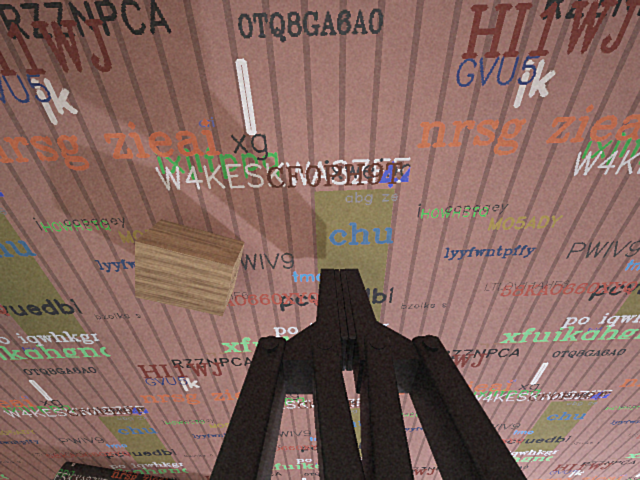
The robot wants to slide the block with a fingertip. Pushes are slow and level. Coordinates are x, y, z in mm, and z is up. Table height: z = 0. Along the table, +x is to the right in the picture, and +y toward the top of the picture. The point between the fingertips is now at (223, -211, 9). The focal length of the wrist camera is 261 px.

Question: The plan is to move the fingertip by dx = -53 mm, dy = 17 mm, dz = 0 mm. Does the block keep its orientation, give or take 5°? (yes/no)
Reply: no

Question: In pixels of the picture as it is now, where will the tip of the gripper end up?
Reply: (204, 251)

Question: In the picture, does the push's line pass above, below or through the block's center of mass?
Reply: Above it

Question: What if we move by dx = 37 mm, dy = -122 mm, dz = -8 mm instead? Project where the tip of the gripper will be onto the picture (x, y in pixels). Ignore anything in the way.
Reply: (385, 414)

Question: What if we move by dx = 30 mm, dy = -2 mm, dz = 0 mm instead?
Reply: (406, 287)
